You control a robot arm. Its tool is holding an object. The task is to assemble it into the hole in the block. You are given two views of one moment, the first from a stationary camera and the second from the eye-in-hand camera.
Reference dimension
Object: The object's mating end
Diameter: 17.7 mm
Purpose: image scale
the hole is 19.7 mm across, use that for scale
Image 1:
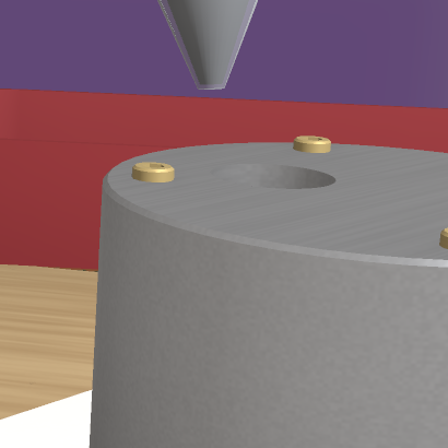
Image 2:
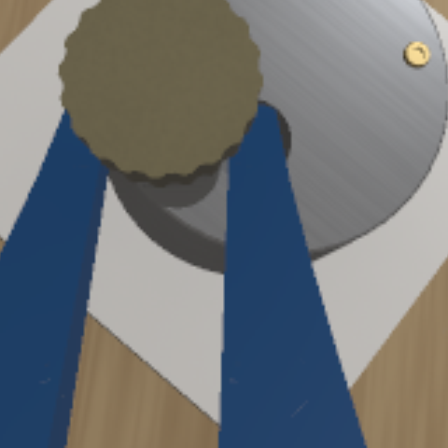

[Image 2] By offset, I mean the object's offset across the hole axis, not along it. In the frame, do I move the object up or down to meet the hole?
up
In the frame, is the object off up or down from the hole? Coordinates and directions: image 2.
down
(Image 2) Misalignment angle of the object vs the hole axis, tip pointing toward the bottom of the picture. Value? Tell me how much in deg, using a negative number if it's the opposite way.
-6
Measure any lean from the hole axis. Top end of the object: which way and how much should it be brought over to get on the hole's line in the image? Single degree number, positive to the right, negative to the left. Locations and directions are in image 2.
5°
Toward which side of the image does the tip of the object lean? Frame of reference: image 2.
Right
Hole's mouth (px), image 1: [272, 175]
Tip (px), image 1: [211, 88]
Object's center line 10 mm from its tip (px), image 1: [209, 28]
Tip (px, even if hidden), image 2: [178, 171]
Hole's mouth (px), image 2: [249, 138]
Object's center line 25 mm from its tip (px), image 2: [176, 159]
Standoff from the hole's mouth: 11.0 mm
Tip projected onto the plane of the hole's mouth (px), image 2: [174, 180]
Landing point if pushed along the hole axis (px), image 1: [206, 152]
